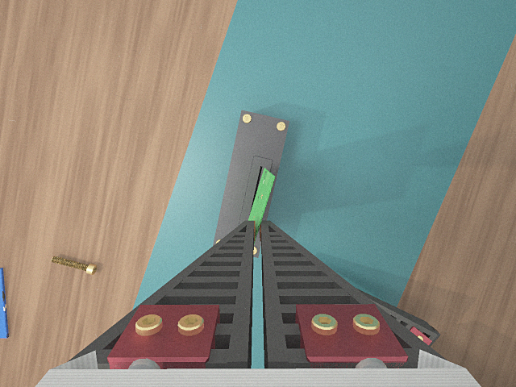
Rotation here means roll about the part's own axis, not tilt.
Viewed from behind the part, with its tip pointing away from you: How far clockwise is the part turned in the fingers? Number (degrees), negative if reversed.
+17
